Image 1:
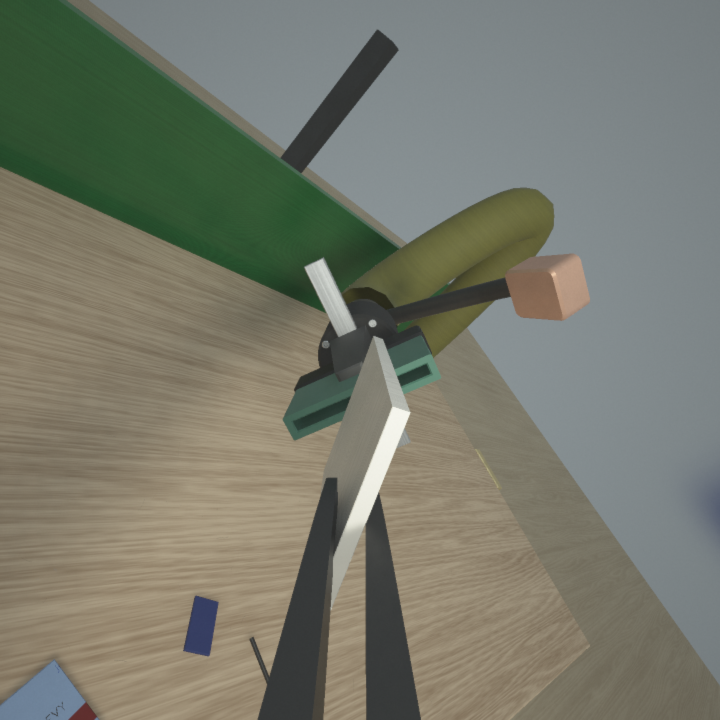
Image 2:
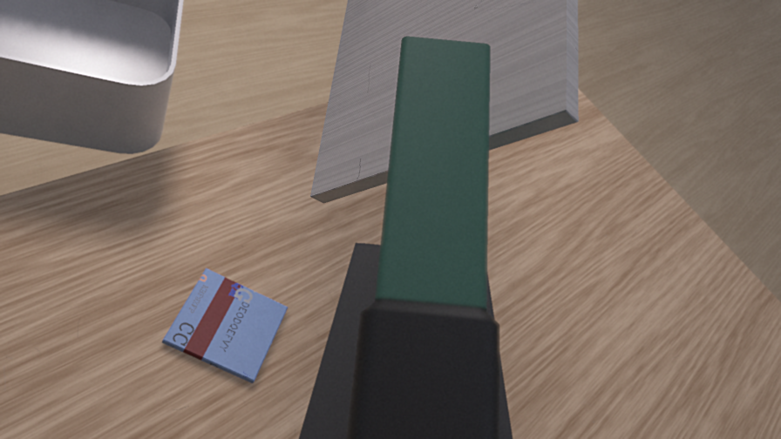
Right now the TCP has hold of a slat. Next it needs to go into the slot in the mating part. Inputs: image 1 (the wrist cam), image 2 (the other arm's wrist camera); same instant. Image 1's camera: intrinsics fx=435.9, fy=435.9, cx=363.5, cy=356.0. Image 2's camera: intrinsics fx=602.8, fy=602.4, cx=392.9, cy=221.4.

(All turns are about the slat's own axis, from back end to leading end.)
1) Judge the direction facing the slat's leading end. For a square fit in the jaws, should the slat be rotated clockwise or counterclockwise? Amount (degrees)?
clockwise, 20°
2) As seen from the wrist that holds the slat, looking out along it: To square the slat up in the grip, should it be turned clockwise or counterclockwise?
counterclockwise
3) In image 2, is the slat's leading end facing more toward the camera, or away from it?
toward
